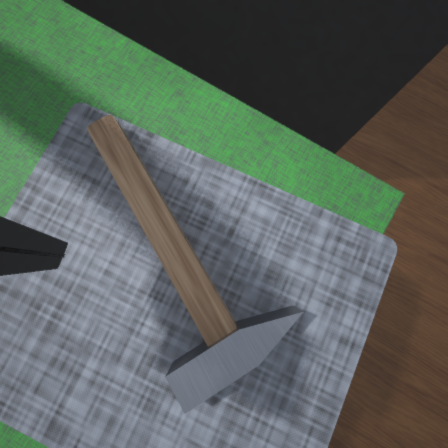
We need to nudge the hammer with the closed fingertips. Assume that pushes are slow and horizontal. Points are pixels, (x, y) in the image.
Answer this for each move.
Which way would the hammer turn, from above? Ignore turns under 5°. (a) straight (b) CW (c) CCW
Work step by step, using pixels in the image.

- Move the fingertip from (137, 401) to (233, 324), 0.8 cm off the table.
Center of mass: (219, 337)
The line of the push goes through the center of mass.
That leaves almost no lever to turn it.
Answer: a
